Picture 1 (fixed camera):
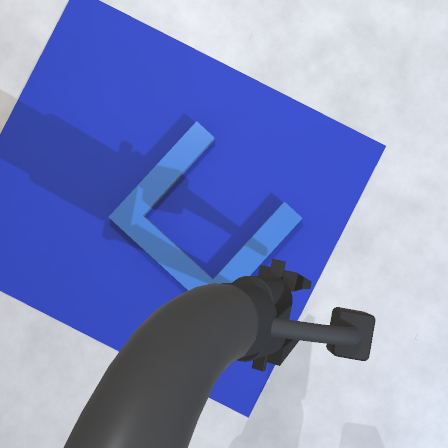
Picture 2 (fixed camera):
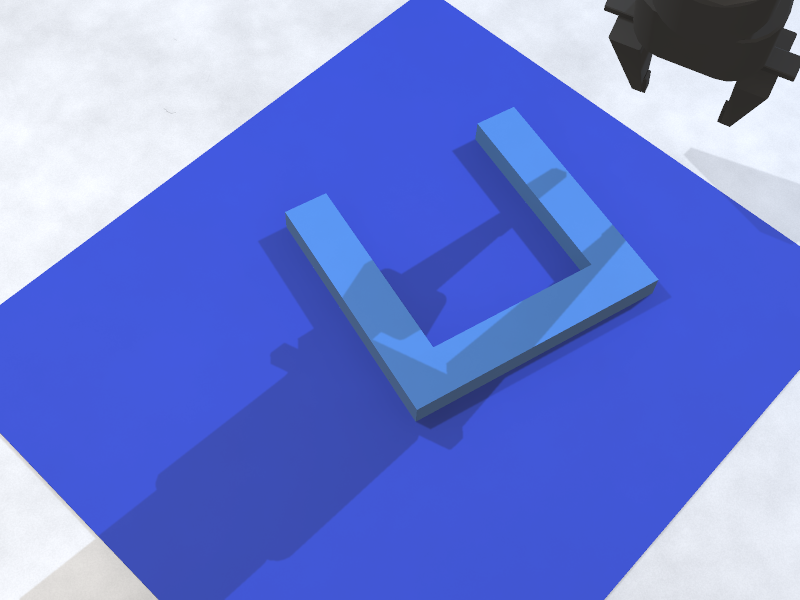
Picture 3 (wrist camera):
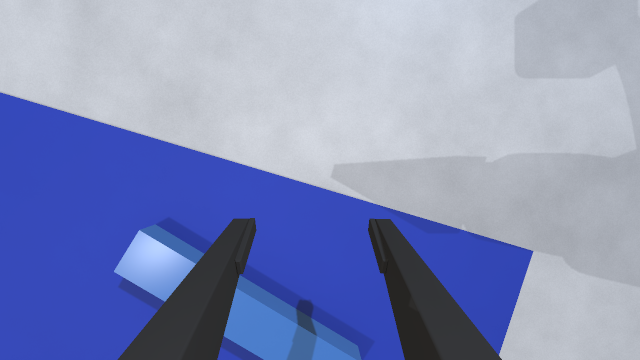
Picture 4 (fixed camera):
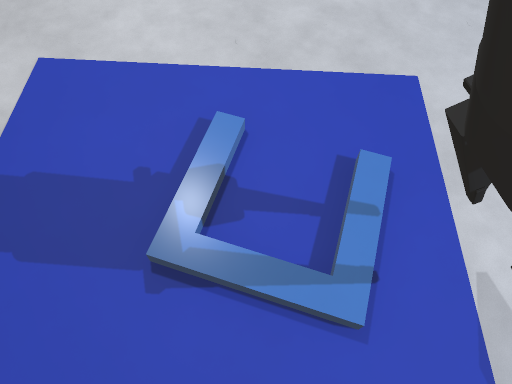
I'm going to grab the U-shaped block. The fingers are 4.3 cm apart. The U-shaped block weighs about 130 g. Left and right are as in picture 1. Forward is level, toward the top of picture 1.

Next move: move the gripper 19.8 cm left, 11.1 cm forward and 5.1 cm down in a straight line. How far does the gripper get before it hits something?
About 19.0 cm
